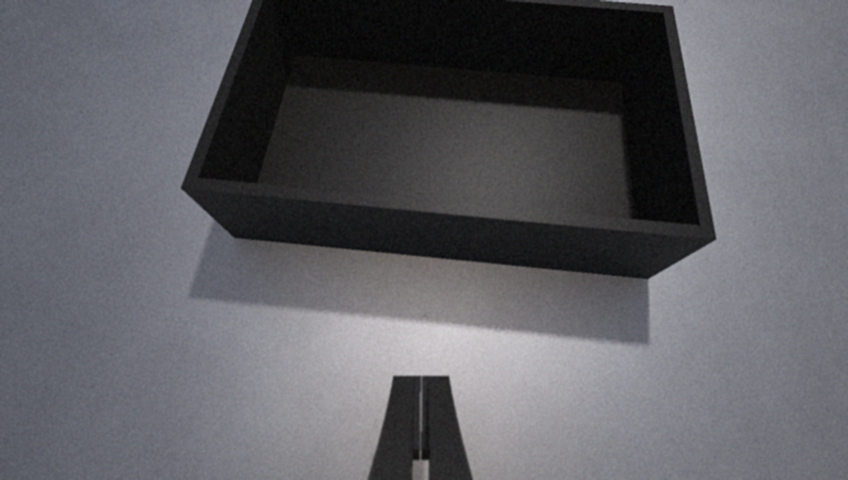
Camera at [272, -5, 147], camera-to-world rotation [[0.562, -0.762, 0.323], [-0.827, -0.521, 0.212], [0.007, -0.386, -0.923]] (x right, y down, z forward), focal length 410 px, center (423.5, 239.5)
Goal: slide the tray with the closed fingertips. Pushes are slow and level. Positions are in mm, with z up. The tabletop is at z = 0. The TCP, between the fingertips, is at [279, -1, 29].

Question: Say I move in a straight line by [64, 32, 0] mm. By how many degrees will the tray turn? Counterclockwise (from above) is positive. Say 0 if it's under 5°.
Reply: 0
